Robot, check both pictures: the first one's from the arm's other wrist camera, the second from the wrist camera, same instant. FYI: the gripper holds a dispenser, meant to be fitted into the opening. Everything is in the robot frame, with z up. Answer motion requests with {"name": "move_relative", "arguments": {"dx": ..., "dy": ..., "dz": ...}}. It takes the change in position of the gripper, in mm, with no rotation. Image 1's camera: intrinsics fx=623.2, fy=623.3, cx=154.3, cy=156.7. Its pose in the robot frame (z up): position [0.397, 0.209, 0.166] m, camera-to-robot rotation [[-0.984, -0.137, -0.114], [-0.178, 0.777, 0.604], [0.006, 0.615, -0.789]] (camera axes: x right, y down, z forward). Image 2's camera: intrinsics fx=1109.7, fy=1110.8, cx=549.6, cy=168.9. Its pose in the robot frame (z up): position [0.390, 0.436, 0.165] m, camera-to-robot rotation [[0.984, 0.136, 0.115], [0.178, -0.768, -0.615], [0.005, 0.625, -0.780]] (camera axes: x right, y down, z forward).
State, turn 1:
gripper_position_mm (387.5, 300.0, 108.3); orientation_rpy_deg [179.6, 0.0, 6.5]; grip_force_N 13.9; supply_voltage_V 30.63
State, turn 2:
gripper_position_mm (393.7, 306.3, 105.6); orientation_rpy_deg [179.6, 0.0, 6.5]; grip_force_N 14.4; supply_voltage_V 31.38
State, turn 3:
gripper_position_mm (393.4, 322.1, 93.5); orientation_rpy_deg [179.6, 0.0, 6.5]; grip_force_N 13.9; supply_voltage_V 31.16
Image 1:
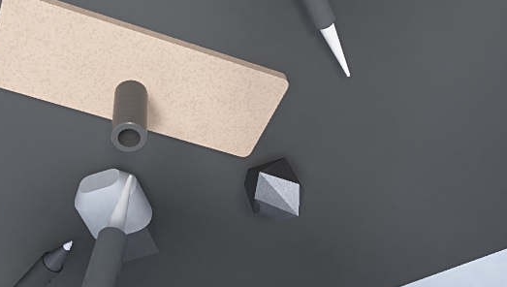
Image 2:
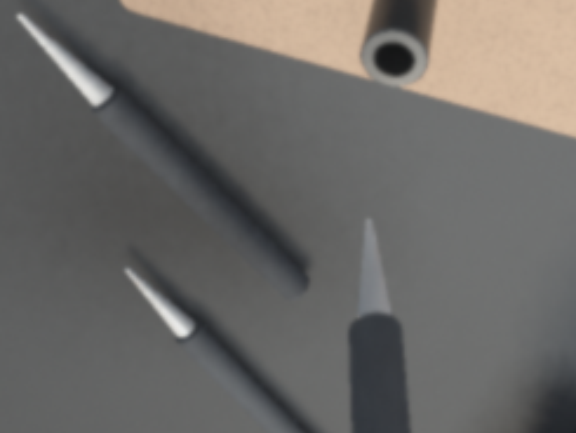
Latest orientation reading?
[179.6, 0.0, 6.5]
